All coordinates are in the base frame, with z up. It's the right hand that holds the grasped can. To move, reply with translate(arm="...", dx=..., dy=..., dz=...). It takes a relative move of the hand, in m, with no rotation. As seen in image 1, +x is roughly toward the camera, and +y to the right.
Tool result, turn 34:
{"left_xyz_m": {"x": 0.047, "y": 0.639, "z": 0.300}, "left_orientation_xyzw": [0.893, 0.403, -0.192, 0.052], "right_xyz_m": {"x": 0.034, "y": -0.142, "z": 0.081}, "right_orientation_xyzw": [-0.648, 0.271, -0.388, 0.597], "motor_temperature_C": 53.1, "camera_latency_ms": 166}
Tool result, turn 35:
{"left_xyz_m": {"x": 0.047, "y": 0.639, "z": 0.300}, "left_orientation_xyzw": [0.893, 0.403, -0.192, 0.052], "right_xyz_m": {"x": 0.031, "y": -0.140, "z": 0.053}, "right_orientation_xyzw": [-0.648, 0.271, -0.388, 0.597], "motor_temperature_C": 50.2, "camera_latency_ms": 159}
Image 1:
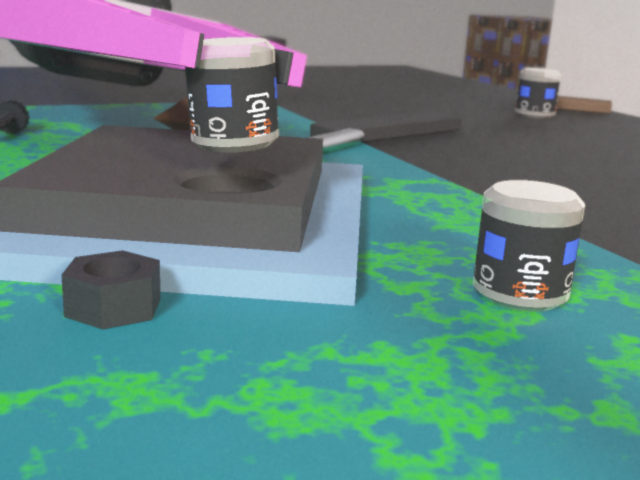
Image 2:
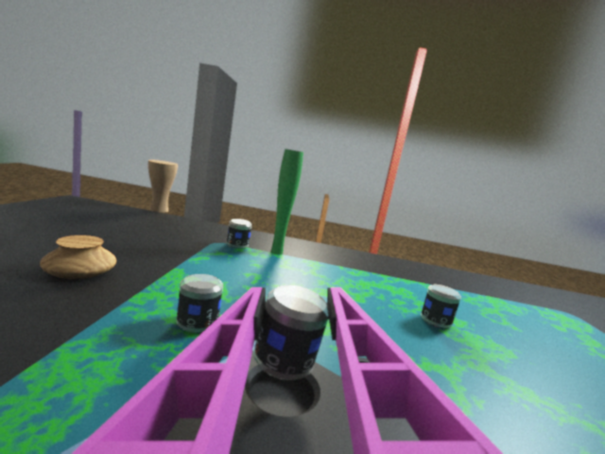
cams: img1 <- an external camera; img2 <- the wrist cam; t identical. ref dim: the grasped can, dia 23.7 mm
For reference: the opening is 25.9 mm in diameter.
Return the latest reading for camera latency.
159 ms
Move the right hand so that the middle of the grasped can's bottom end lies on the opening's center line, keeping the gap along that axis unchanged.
translate(arm="right", dx=0.001, dy=-0.002, dz=0.000)
